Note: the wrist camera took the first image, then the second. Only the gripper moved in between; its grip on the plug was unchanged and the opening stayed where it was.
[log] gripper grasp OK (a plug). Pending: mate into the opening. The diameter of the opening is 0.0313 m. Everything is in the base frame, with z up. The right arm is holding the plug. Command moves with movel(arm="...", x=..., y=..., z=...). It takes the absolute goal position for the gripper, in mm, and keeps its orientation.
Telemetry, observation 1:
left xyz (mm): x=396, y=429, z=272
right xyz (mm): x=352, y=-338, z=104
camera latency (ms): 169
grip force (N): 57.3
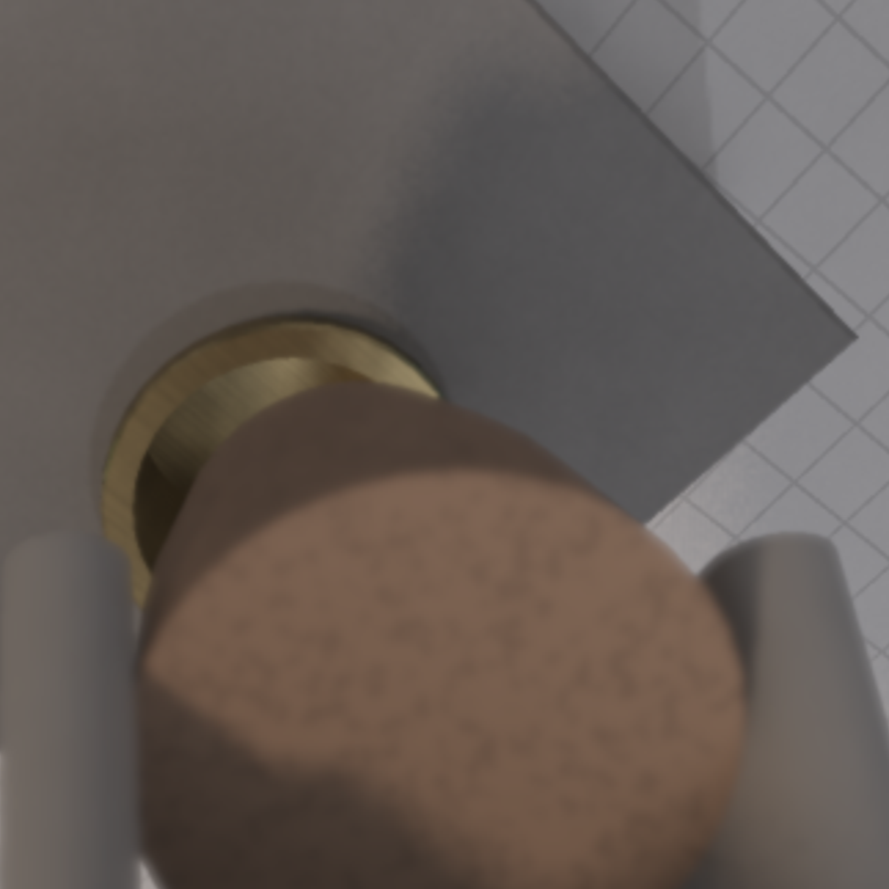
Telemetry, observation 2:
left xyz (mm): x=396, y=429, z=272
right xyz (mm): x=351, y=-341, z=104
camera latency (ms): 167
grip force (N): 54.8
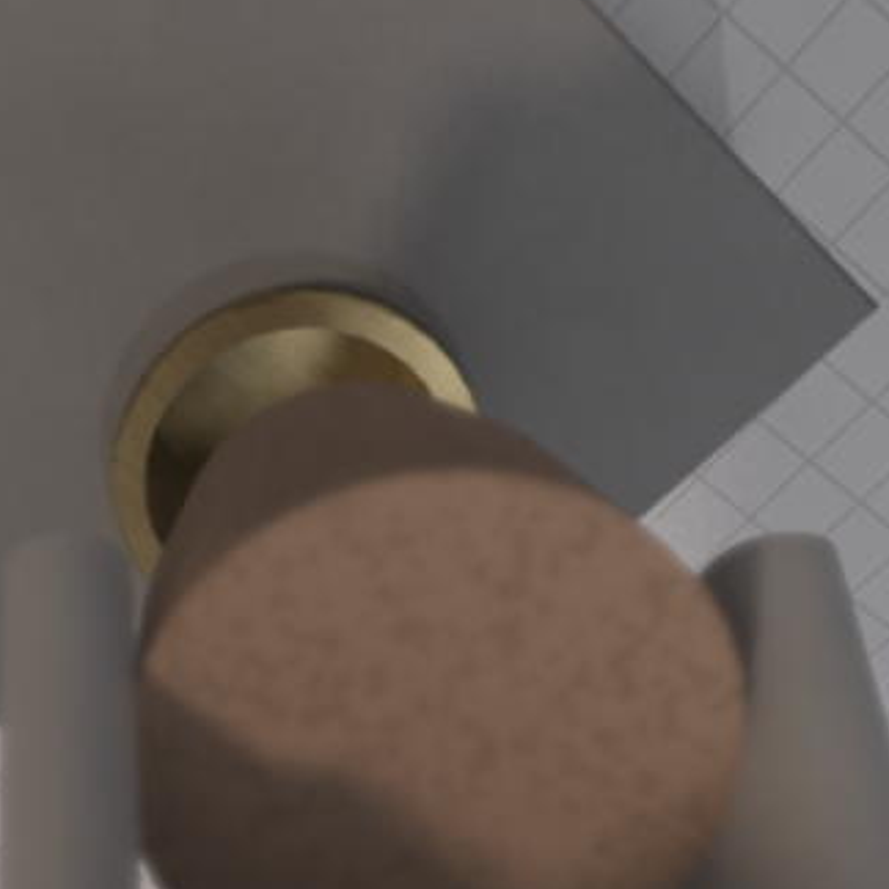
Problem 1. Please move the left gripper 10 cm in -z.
movel(arm="left", x=396, y=429, z=172)
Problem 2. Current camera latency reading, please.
167 ms
